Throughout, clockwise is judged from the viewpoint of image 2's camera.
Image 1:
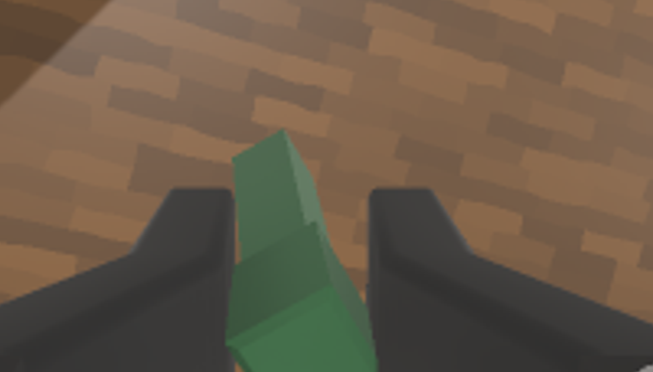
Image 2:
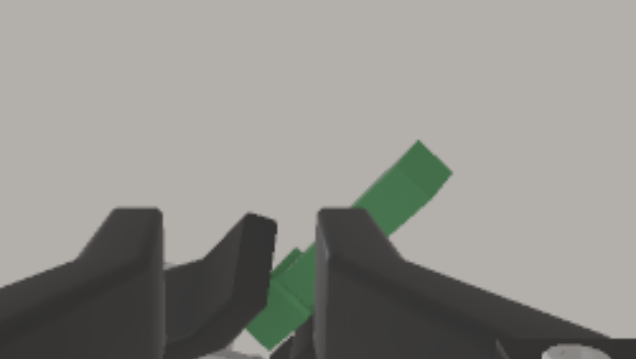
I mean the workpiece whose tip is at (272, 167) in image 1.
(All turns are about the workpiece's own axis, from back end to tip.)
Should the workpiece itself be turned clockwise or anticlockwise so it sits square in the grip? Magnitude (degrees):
29 deg anticlockwise

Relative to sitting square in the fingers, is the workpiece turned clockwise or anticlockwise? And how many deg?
29 deg clockwise
